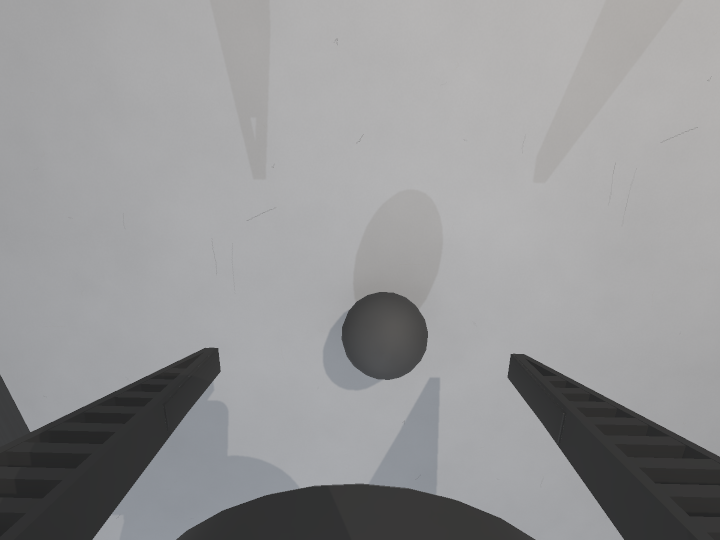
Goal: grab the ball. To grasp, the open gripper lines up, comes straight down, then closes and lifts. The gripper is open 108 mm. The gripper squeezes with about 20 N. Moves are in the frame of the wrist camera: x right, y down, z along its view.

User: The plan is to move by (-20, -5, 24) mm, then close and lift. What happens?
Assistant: It's held firmly, and lifts cleanly.
